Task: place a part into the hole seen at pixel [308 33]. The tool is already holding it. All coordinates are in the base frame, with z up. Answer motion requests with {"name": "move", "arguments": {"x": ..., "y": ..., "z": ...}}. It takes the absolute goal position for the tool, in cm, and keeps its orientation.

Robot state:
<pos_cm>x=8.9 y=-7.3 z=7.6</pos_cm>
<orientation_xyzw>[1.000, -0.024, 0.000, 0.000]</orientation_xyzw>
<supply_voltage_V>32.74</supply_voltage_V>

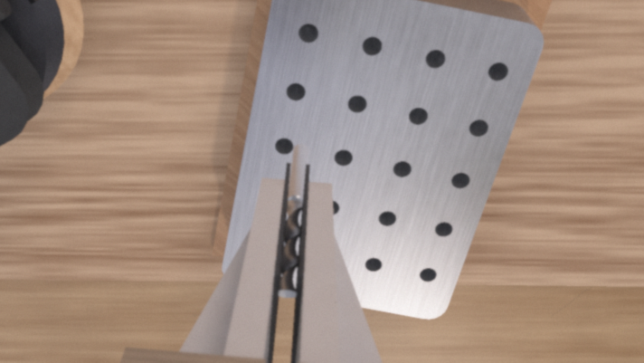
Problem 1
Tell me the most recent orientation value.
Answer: [1.000, -0.024, 0.000, 0.000]

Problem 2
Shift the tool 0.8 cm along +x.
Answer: {"name": "move", "arguments": {"x": 9.7, "y": -7.3, "z": 7.6}}
